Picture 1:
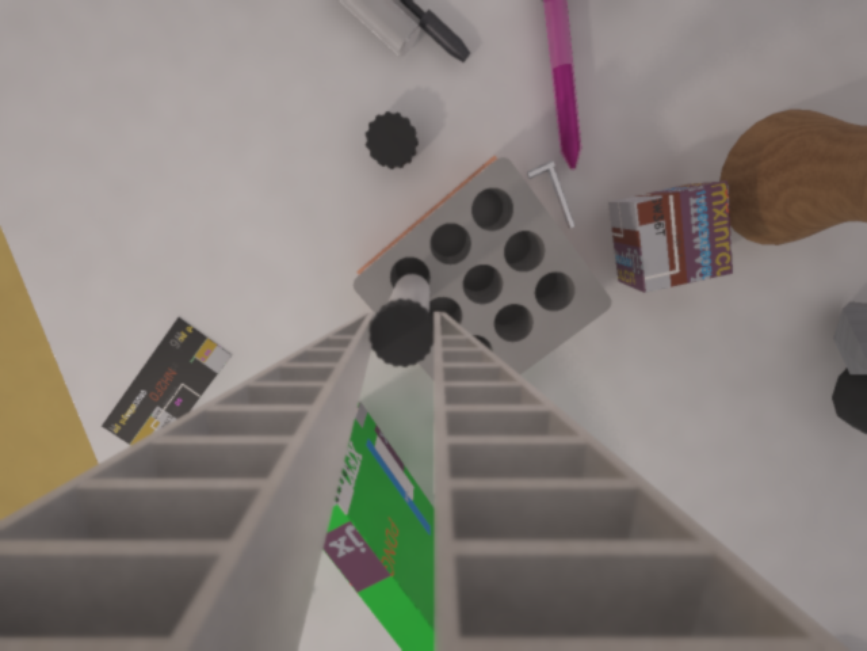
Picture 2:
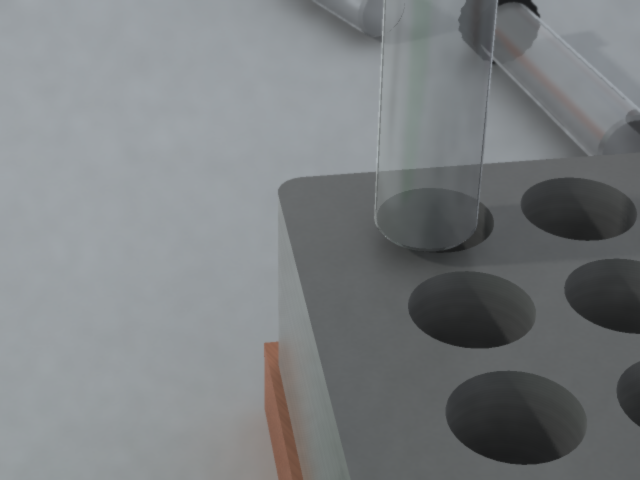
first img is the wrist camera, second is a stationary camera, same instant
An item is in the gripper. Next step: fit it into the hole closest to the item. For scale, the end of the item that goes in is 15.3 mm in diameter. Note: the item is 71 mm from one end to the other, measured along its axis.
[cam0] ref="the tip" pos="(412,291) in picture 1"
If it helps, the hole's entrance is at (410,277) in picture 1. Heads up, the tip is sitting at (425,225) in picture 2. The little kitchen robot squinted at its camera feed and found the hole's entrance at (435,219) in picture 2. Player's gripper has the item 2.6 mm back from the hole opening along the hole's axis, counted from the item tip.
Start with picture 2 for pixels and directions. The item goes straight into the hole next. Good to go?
No. Move the item 1.4 mm right and 5.7 mm farther from the camera. Then push it straight in.
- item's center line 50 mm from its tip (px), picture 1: (405,319)
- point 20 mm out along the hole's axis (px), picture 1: (407,285)
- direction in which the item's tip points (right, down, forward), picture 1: [0.00, -0.26, 0.97]
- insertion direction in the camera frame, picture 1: [0.00, -0.26, 0.97]
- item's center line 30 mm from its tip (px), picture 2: (437,43)
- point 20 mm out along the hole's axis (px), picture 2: (443,104)
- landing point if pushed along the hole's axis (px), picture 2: (424,239)
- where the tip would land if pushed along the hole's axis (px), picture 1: (412,290)
